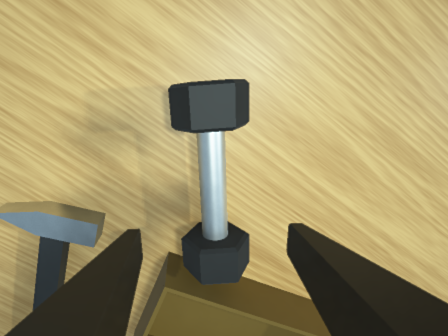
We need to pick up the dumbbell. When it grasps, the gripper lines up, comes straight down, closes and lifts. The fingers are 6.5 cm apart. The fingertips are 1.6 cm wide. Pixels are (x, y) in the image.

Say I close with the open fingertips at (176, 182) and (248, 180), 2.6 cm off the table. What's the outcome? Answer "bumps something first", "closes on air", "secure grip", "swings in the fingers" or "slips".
secure grip
